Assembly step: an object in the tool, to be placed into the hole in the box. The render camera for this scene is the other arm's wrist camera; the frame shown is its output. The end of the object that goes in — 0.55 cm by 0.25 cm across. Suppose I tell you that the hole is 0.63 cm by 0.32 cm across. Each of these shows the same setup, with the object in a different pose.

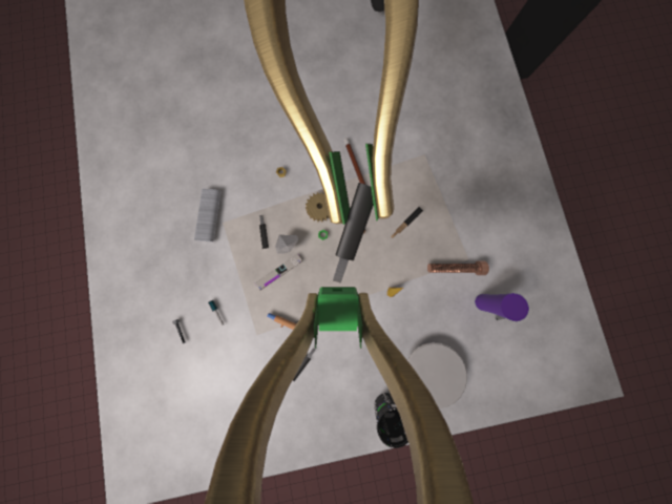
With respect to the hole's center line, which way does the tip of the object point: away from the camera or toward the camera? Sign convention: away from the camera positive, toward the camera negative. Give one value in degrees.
1

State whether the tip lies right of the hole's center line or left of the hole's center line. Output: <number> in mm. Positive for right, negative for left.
-0.4

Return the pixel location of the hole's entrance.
(337, 289)

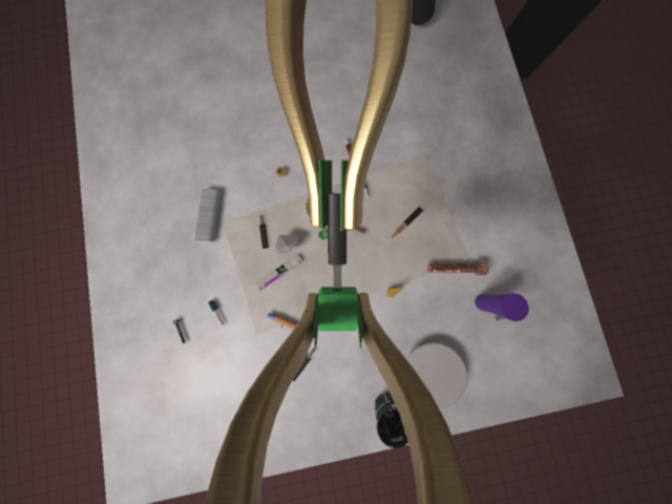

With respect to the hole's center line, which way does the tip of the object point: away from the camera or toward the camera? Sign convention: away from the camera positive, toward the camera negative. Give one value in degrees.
0

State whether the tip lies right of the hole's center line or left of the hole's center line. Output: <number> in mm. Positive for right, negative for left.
0.1

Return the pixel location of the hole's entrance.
(337, 289)

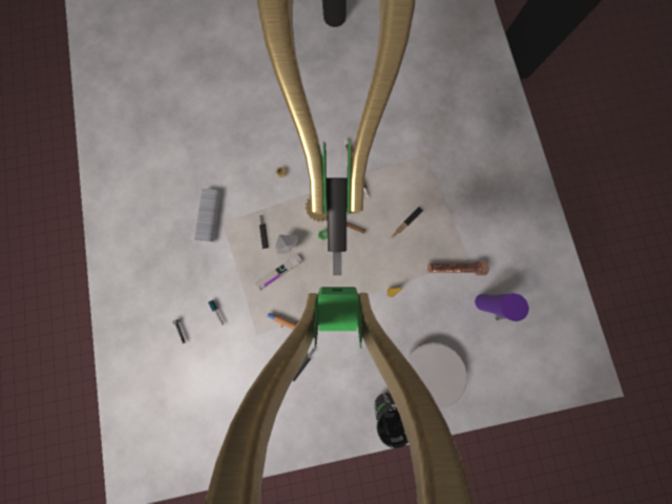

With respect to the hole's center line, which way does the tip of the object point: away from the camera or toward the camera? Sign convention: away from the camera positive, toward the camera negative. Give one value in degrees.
0

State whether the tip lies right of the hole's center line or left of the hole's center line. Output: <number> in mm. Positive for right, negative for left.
0.0

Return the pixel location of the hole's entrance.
(337, 289)

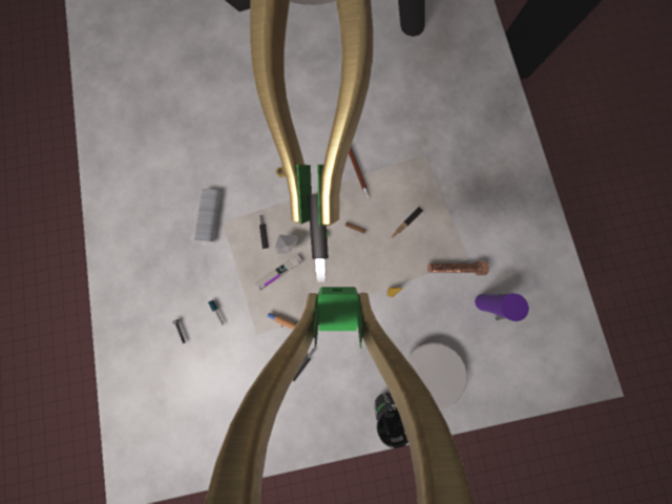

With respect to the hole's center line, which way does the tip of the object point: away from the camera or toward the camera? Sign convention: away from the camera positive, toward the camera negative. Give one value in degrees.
-11

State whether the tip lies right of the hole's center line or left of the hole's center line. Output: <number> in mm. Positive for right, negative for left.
-10.6

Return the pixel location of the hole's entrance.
(337, 289)

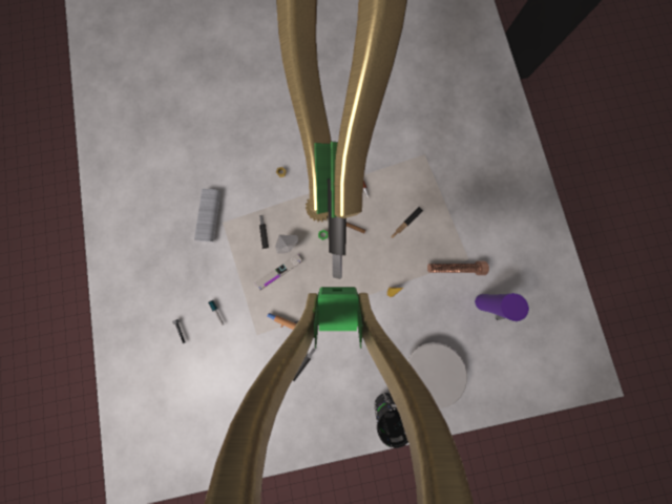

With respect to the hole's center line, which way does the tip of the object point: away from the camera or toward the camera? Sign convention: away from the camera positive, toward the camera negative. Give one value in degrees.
0

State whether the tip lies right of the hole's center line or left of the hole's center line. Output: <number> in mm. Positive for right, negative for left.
0.0

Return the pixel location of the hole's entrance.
(337, 289)

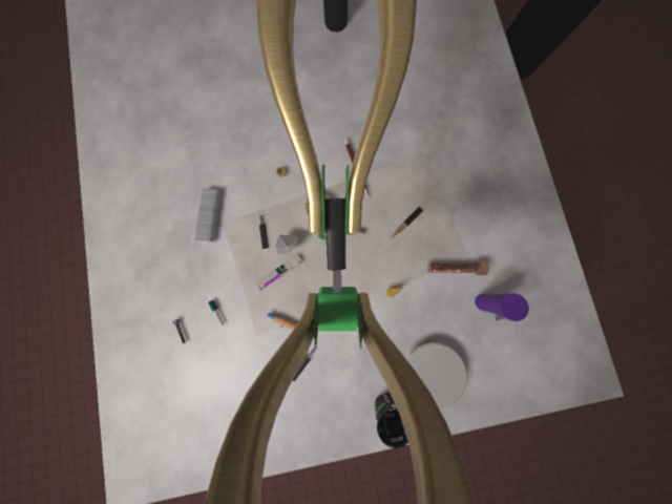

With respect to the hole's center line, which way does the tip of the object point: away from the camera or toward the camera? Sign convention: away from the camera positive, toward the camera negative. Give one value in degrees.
0

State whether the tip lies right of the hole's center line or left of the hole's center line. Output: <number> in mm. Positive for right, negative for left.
0.0

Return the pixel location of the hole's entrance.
(337, 289)
